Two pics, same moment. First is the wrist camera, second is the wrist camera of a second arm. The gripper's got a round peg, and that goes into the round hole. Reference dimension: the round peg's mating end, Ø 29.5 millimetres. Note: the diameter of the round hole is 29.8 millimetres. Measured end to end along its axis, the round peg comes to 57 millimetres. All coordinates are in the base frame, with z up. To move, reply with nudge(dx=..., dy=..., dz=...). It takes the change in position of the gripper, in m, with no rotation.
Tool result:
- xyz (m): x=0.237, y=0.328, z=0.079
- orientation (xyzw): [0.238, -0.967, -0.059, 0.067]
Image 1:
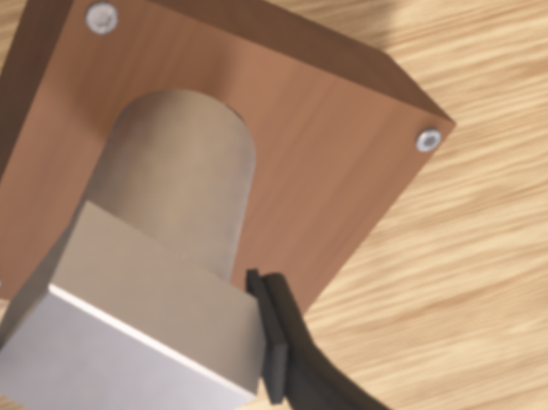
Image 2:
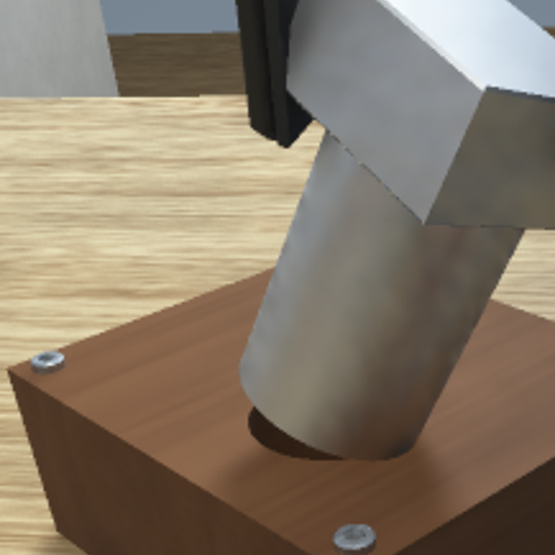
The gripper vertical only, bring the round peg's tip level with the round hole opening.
nudge(dx=0.000, dy=0.000, dz=-0.007)
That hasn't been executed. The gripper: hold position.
nudge(dx=0.000, dy=0.000, dz=0.000)
